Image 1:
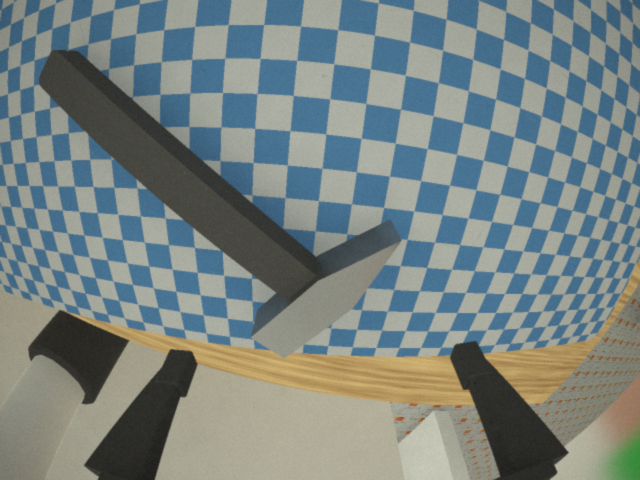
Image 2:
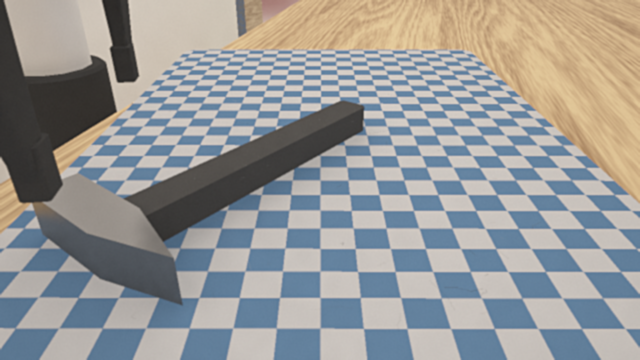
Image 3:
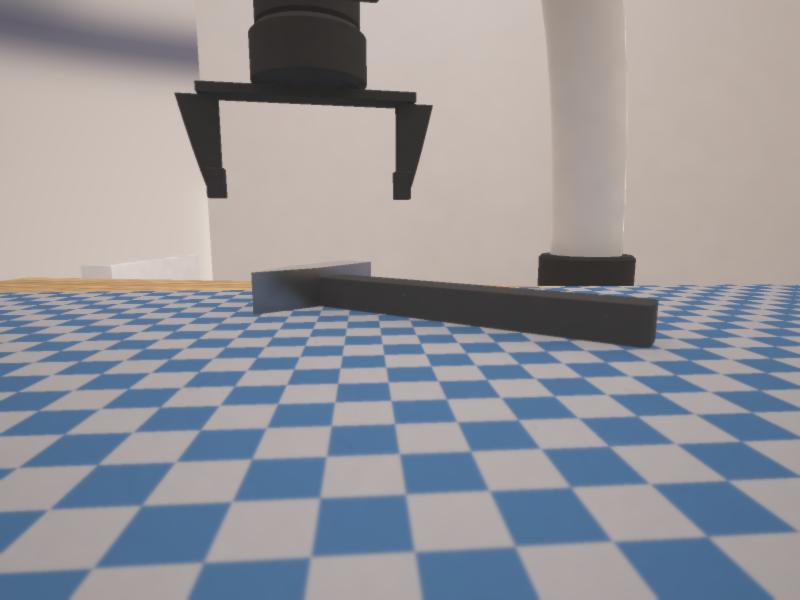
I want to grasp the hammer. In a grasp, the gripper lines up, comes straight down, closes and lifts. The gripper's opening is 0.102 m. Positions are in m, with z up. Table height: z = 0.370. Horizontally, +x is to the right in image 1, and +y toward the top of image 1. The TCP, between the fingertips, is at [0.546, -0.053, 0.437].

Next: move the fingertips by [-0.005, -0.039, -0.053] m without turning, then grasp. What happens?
It slips out as the fingers close.

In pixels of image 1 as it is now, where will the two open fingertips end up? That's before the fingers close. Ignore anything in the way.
[230, 334] and [398, 331]

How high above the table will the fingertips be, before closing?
0.013 m

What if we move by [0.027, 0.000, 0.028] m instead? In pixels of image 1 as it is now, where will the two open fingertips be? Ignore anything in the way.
[249, 425] and [533, 392]

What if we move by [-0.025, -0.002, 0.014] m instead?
[133, 379] and [399, 389]

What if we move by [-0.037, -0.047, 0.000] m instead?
[157, 407] and [351, 419]

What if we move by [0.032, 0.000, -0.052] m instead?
[285, 286] and [470, 277]
